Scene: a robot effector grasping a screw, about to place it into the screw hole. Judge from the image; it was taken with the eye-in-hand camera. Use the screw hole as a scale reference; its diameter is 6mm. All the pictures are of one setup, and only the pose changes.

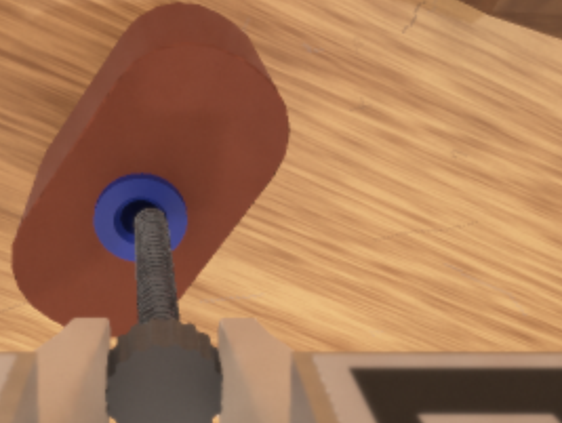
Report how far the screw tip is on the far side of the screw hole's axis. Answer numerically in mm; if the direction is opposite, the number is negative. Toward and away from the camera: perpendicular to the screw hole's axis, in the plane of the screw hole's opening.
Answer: 0.0
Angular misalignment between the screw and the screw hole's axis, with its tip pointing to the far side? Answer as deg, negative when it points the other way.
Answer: 1
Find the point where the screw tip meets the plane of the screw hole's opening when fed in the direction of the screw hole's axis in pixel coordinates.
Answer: [150, 221]

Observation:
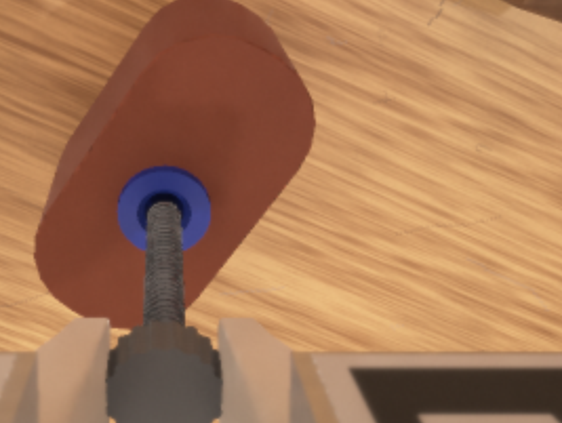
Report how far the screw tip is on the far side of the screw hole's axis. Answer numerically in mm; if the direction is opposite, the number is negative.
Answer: 0.2
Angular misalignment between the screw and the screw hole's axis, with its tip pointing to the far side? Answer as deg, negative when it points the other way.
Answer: 0
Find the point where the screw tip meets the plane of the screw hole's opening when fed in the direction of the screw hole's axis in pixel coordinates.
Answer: [164, 215]

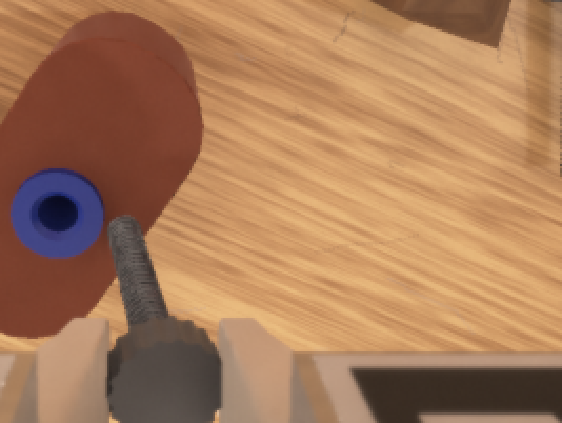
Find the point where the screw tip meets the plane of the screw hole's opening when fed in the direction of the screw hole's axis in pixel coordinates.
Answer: [124, 224]

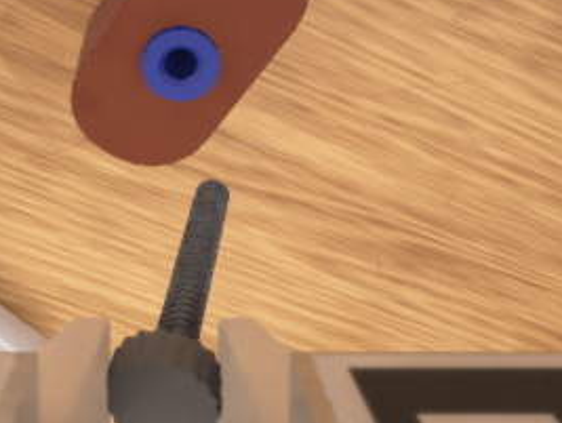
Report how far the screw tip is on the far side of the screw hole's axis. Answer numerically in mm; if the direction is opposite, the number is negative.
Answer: 6.8
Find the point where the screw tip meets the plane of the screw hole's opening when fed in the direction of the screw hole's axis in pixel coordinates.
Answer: [203, 99]

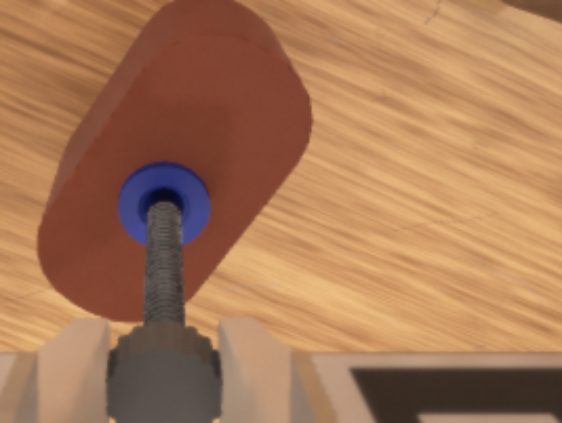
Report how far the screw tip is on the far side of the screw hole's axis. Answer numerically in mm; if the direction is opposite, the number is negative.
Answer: 0.0
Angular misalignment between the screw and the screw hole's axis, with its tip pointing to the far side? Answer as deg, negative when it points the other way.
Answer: 0
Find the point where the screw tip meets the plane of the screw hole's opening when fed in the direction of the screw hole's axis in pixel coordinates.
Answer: [164, 208]
